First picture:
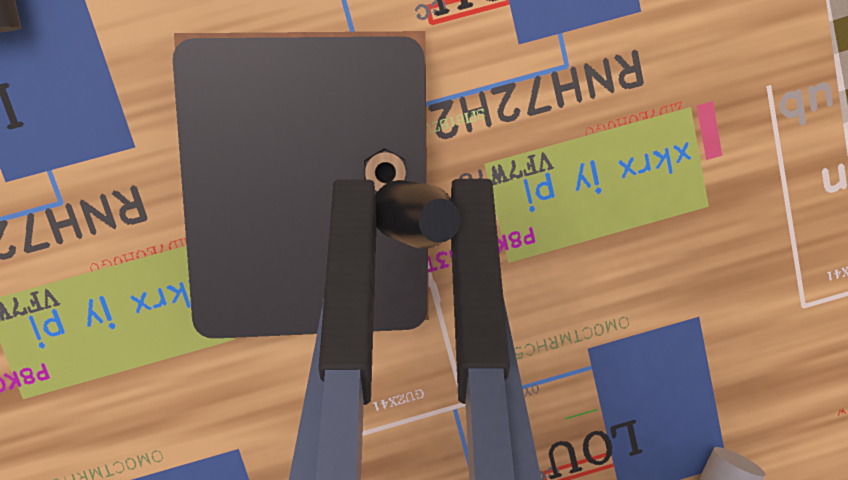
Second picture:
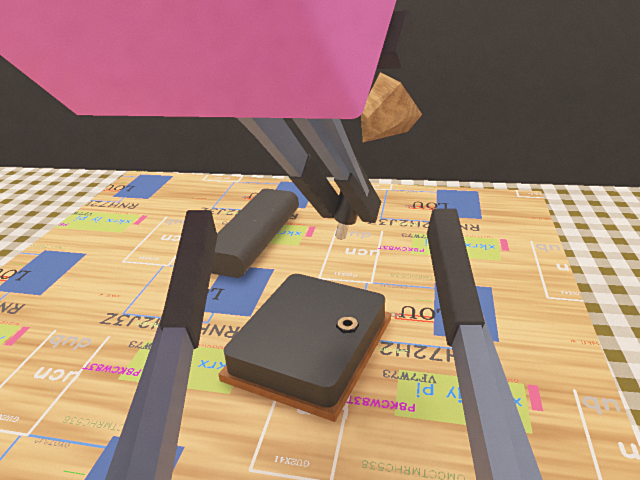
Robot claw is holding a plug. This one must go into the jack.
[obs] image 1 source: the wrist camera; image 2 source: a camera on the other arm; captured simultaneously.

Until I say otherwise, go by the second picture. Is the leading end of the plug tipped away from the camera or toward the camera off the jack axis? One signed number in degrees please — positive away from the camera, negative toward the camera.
1

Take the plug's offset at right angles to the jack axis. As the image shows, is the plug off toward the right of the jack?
No

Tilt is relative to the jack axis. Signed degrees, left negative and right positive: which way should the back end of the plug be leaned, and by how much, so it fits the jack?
-14°

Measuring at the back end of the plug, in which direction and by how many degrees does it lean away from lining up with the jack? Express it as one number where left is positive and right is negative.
-14°

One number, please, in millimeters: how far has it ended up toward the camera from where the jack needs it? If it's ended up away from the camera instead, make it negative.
-1.7 mm
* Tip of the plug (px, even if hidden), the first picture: [383, 205]
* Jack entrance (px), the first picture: [385, 172]
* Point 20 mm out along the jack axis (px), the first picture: [390, 182]
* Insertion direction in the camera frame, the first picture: [-0.10, -0.21, 0.97]
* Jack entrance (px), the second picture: [347, 323]
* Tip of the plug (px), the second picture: [339, 237]
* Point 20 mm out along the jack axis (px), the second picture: [347, 293]
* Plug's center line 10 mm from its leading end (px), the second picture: [344, 220]
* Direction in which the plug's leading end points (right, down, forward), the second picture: [-0.21, 0.82, 0.53]
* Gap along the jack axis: 53.8 mm
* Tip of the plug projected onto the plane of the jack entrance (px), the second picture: [341, 321]
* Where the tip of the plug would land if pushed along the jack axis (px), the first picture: [372, 172]
